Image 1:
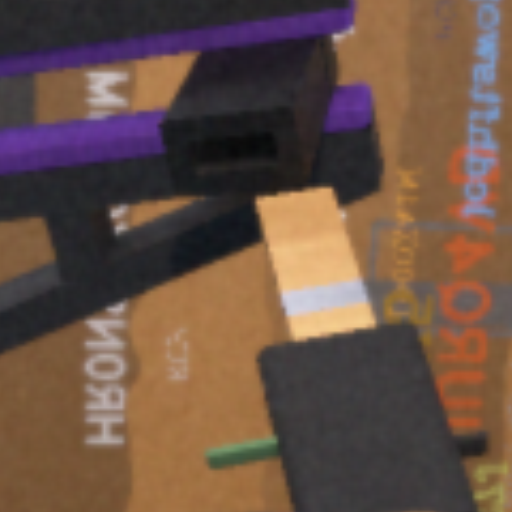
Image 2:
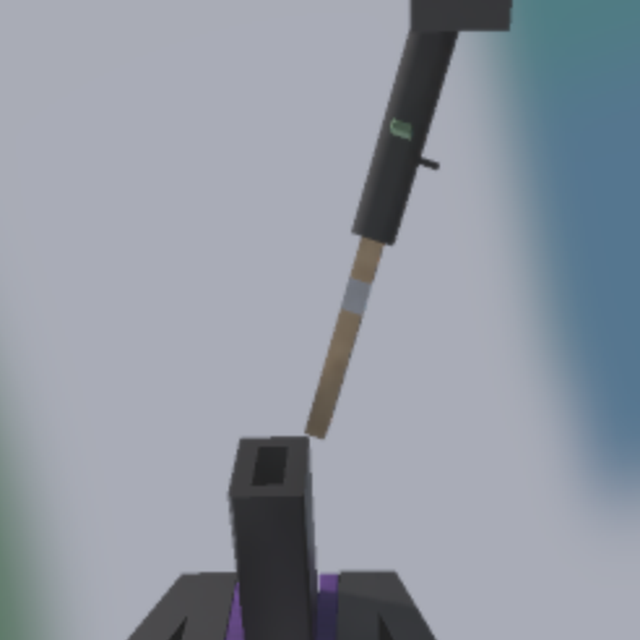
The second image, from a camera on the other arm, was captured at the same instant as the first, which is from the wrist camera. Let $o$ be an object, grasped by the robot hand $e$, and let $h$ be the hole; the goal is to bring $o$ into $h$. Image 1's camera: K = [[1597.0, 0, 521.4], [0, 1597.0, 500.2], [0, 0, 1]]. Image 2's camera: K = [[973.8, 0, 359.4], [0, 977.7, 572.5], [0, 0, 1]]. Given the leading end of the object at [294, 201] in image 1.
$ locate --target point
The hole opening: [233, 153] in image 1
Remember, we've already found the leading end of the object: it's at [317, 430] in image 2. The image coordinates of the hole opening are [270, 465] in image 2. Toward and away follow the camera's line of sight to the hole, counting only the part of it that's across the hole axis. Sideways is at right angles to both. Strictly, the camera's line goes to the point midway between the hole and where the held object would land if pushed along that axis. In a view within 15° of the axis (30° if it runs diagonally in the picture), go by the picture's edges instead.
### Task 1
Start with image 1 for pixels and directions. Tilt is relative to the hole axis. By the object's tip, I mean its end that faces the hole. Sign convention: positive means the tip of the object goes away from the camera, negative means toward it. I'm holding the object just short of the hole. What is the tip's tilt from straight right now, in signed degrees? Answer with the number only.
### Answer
-9

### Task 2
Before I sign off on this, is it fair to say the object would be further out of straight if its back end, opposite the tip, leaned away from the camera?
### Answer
Yes

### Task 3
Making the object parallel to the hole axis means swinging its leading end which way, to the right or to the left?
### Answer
right

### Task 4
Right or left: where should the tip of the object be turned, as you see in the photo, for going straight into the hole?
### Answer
right

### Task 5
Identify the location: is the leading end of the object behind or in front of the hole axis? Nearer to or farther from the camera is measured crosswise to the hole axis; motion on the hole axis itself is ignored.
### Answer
behind

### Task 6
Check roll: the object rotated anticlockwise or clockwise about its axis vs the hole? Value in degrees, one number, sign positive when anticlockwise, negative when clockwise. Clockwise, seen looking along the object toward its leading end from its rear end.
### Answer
-5
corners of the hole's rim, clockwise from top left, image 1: [186, 142], [273, 132], [280, 165], [194, 175]
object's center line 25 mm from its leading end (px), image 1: [373, 471]
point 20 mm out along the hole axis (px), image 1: [179, 282]
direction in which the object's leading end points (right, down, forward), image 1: [-0.27, -0.74, 0.62]
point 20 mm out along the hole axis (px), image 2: [248, 188]
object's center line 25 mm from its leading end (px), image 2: [418, 87]
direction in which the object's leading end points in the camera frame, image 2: [-0.30, 0.89, 0.35]
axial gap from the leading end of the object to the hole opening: 1.0 mm
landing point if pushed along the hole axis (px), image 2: [317, 441]
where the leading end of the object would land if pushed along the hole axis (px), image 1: [296, 195]
